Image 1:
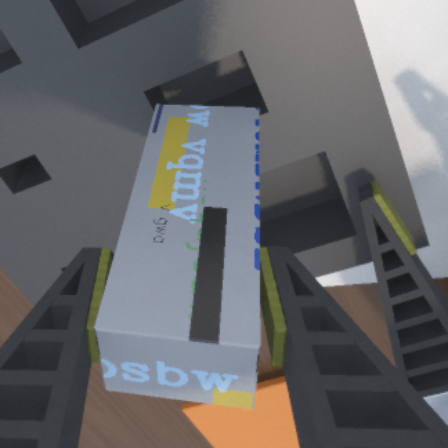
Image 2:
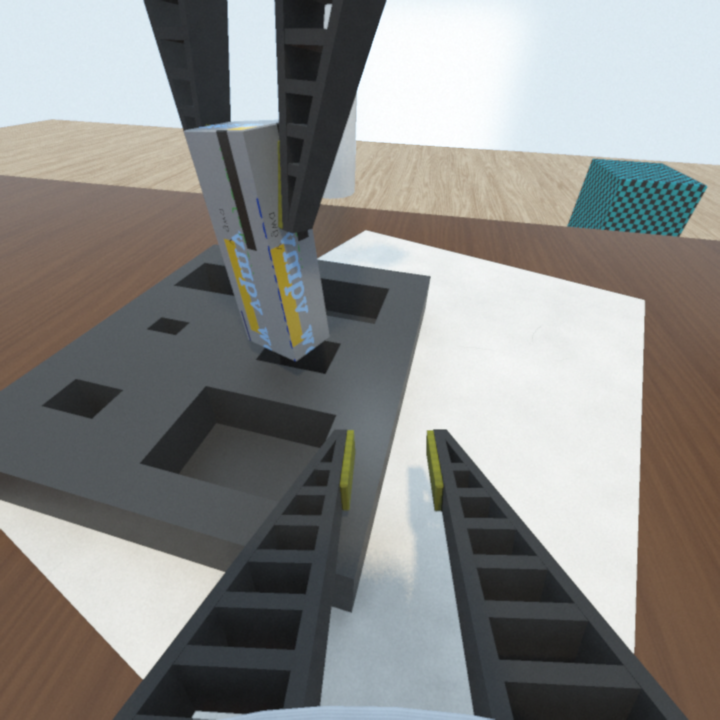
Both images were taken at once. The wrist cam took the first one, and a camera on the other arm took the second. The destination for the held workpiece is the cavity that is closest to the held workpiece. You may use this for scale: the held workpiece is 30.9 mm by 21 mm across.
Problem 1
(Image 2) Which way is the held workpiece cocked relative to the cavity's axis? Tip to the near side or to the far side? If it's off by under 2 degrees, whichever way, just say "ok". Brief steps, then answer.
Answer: If it were straight, the held workpiece would be seen about 55° from end-on
It's seen about 58° from end-on
Its back end leans 58 - 55 = 3° to the far side, so its tip points to the near side
=> near side

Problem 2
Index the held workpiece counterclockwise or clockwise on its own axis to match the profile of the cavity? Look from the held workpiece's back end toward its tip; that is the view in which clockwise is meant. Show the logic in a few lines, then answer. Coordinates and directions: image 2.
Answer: Across its tip, its midline runs from (271, 350) to (304, 327)
Matched to the cavity, that would run from (279, 352) to (297, 326)
So it's rolled about 23° clockwise
=> counterclockwise

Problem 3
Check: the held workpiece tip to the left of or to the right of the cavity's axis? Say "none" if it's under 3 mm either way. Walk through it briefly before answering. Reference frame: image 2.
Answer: Tip at (288, 338), cavity at (299, 351)
Gap along the axis ≈ 10.3 mm
Pushed straight in, it lands at (290, 357)
Its miss has a component of 9.8 px left
Scale that way ≈ 2.16 px/mm
Offset = 9.8 / 2.16 = 4.5 mm
=> left

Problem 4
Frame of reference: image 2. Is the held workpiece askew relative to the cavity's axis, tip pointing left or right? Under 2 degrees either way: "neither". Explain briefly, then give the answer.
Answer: Tip at (288, 338)
50 mm back along its center line: (262, 227)
If it were straight, that would be at (278, 228)
The difference has a component of 16.3 px left
At about 2.77 px/mm, that's 16.3 / 2.77 = 5.9 mm
Its back end leans asin(5.9 / 50) = 7° that way, so its tip points right
=> right

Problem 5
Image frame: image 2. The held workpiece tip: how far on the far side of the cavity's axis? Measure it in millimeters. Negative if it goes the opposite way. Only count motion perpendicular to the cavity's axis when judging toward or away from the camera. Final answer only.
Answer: -3.7
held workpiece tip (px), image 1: (206, 133)
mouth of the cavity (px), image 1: (206, 101)
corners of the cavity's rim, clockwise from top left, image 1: (143, 91), (242, 50), (269, 112), (174, 148)
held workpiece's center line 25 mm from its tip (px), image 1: (200, 184)
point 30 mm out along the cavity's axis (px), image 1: (211, 152)
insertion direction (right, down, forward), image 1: [0.07, -0.53, 0.84]
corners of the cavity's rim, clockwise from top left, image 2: (277, 331), (341, 343), (325, 374), (255, 359)
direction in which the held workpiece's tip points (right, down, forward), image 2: [0.09, 0.80, 0.60]
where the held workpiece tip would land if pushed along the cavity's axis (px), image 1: (205, 117)
